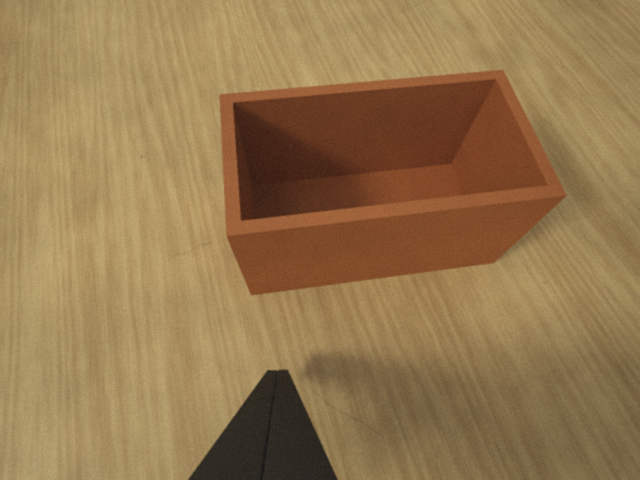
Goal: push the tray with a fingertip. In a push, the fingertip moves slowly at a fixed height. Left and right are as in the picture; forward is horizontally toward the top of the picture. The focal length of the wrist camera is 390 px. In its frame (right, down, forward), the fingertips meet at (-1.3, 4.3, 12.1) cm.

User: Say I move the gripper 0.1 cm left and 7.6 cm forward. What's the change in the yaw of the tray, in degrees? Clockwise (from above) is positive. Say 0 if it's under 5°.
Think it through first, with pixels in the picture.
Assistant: The push goes from (278, 378) to (285, 178).
In the picture, it goes mostly up.
The center of mass is at (369, 193). Projected to the push's height, it's at (366, 206).
The push's line passes left of the center of mass.
Pushing up, left of the center of mass, turns it clockwise.
Answer: 40

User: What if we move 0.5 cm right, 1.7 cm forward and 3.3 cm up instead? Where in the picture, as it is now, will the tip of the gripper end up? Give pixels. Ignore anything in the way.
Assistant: (292, 289)
